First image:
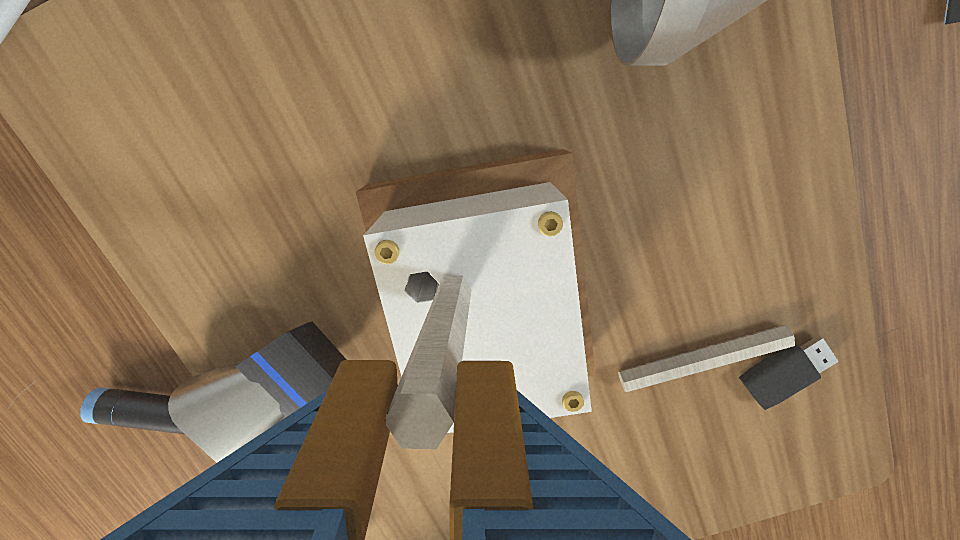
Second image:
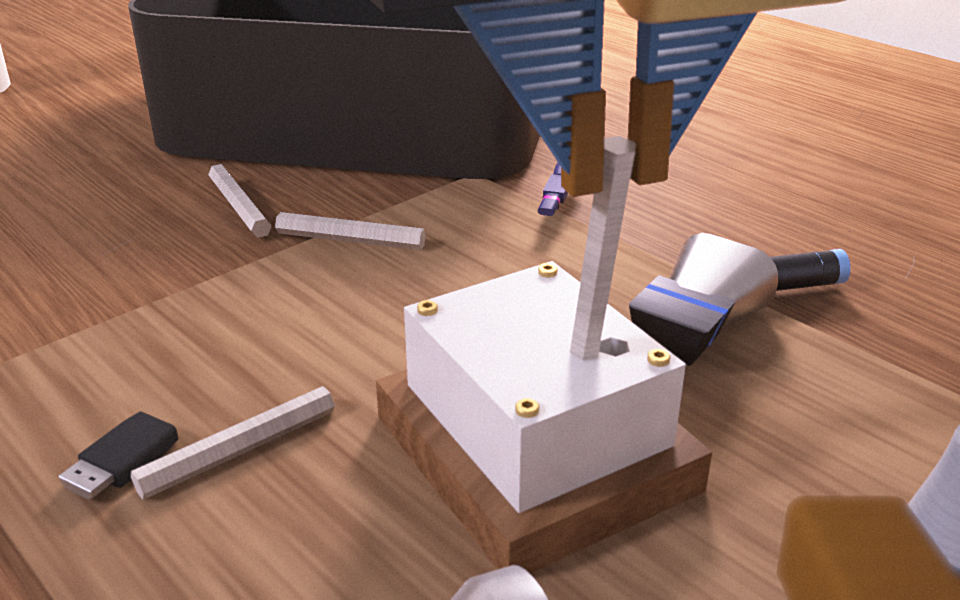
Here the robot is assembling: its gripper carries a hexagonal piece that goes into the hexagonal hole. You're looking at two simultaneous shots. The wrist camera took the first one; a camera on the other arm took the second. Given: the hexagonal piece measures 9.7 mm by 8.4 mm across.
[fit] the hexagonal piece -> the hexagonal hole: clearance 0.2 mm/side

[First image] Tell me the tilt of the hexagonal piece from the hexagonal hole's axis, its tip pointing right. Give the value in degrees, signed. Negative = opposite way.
3

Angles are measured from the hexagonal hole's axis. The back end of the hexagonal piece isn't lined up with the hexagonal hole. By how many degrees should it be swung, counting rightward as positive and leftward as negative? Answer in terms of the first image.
+3°

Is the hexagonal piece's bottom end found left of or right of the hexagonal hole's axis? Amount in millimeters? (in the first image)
right, 9.1 mm

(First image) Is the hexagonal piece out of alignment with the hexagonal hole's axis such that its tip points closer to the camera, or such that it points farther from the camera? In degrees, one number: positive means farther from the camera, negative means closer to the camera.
6

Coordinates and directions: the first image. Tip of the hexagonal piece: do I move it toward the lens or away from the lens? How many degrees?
Toward the lens, 6°

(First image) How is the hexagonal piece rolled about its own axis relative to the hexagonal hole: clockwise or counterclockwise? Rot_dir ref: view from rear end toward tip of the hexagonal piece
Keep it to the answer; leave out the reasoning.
clockwise

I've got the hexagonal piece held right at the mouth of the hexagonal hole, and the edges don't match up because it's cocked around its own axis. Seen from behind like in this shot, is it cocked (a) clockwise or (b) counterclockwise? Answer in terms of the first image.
a
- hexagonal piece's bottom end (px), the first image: [454, 289]
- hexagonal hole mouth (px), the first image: [421, 287]
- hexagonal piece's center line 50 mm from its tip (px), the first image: [433, 365]
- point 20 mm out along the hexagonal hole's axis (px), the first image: [412, 317]
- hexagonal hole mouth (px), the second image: [613, 346]
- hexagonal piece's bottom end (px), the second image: [584, 349]
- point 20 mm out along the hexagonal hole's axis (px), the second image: [618, 288]
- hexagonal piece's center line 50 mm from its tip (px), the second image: [608, 205]
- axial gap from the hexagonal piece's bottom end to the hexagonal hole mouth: 0.7 mm
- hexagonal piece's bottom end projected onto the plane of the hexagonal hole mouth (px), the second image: [584, 351]
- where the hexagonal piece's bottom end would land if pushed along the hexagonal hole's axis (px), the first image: [454, 289]

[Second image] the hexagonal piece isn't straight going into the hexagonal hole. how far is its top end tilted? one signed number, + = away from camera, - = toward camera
-5°

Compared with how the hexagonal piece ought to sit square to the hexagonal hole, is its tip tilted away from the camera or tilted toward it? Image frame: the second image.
Away from the camera
